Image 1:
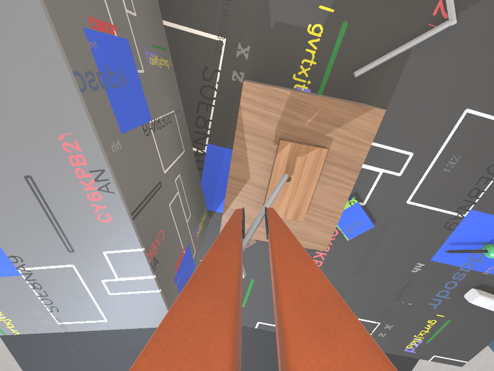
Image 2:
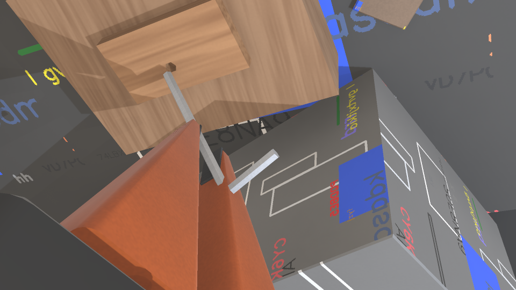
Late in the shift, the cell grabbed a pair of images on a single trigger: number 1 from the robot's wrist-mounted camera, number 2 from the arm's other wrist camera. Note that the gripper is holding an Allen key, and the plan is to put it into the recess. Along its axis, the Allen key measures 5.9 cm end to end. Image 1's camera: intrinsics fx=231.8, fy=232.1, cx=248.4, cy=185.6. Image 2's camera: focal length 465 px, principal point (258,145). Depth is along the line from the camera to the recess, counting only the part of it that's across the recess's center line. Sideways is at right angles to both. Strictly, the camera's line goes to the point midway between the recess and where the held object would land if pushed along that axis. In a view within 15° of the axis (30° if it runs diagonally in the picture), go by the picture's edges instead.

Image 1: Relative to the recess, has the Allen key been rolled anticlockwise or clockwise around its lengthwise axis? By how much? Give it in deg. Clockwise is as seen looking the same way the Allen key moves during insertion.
Hard to tell from this view: probably between 4° clockwise and 27° anticlockwise. I'd look again from closer, or from another side.
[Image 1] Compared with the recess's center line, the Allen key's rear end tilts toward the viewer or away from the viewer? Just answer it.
away
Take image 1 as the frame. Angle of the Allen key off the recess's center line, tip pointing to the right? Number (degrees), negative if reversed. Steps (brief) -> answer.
Tip at (286,175)
30 mm back along its center line: (263,211)
If it were straight, that would be at (293,200)
The difference has a component of 32.8 px to the left
At about 2.01 px/mm, that's 32.8 / 2.01 = 16.3 mm
Its rear end leans asin(16.3 / 30) = 33° that way, so its tip points to the right
Answer: +33
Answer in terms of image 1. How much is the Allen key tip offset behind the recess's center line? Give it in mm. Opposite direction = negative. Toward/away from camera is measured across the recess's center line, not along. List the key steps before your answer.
Image 1: tip at (286,175), recess at (288,178)
Image 2: tip at (167,74), recess at (170,67)
Let g be the gap along the axis, d the offset away from image 1's camera, and s the offset to the right in image 1
s ≈ -0.4 mm
In image 1 it looks -2.2 mm out along the axis: 0.43 g + 0.9 d = -2.2
In image 2 it looks 3.0 mm out along the axis: 0.58 g - 0.81 d - 0.11 s = 3.0
Solving: g = 1.0 mm, d = -2.9 mm
Answer: -2.9
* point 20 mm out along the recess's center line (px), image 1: (292,194)
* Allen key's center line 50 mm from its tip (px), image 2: (217,175)
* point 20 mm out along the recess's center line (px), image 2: (155,97)
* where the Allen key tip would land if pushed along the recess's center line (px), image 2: (167,73)
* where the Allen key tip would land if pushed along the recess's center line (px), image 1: (286,174)
